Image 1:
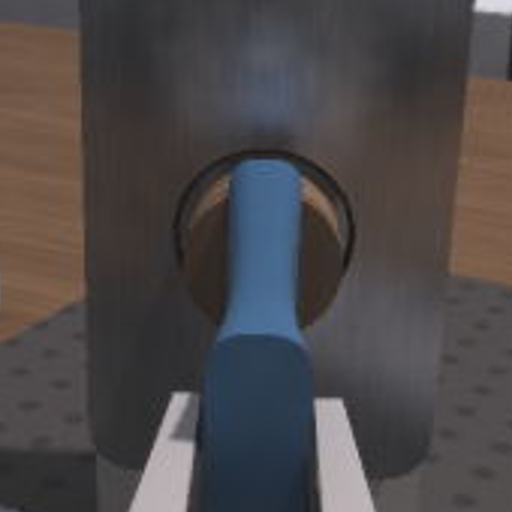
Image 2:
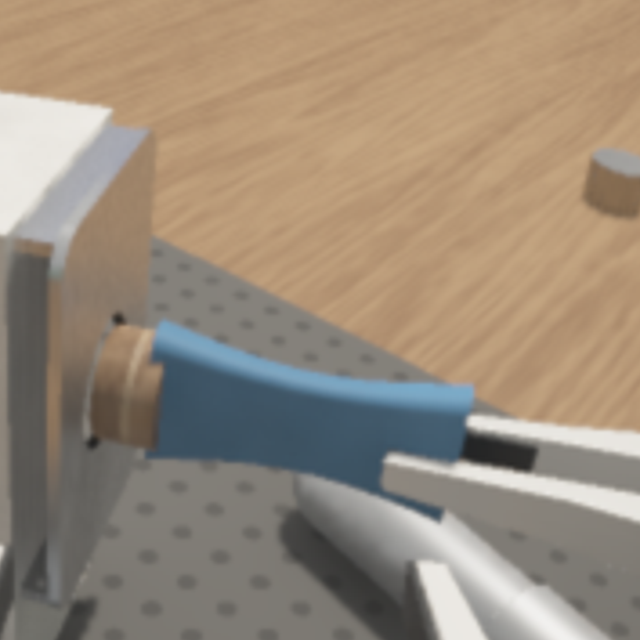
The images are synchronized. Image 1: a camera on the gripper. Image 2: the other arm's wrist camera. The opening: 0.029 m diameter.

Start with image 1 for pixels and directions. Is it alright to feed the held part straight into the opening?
Yes. It's lined up and straight, so push it straight in.
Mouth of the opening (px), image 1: [263, 236]
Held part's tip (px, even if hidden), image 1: [263, 237]
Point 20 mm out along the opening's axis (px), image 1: [262, 280]
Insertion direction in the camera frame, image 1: [0.03, -0.39, 0.92]
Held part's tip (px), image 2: [106, 381]
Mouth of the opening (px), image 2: [106, 381]
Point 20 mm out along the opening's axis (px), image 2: [194, 399]
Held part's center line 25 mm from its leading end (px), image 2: [217, 404]
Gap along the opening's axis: 0.2 mm
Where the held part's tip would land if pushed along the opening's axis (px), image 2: [106, 381]
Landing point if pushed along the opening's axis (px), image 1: [263, 236]
